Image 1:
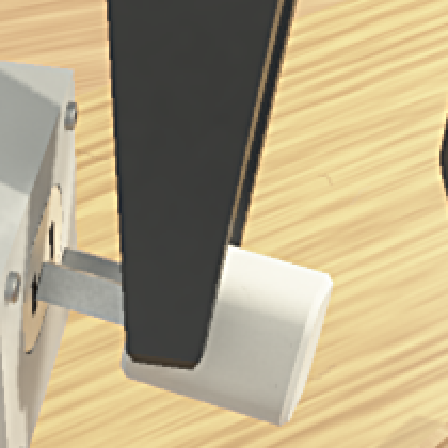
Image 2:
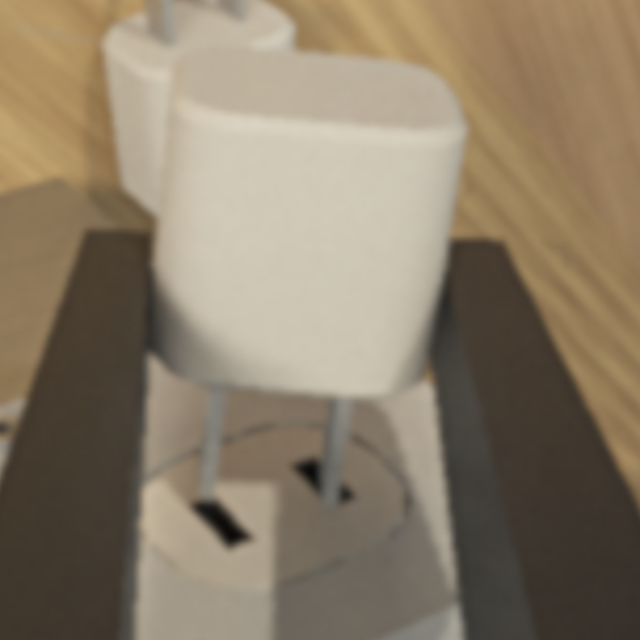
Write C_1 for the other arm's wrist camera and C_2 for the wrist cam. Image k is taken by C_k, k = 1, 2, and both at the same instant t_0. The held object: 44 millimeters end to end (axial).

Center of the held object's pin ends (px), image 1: (50, 271)
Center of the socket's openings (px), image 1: (43, 268)
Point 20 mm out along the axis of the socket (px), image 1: (163, 285)
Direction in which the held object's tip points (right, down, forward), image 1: [-0.94, -0.27, 0.23]
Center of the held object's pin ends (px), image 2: (267, 490)
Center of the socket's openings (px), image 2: (272, 501)
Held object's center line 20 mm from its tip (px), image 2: (288, 319)
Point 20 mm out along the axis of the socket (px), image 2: (278, 343)
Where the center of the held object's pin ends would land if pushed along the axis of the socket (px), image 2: (266, 498)
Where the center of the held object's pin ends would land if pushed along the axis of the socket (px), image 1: (43, 270)
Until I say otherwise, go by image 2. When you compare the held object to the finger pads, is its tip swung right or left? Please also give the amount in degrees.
4° left
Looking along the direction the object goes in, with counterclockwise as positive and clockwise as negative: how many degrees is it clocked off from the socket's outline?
-32°
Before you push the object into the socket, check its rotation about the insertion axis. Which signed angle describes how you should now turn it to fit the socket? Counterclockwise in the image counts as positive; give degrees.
+32°
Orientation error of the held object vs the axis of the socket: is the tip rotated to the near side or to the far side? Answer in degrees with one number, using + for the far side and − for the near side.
-8
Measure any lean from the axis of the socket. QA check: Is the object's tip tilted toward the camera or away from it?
The tip is tilted 8° toward the camera.
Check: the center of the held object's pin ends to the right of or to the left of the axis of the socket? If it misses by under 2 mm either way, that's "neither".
neither
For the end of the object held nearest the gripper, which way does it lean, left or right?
right
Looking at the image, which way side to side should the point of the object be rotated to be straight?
Right
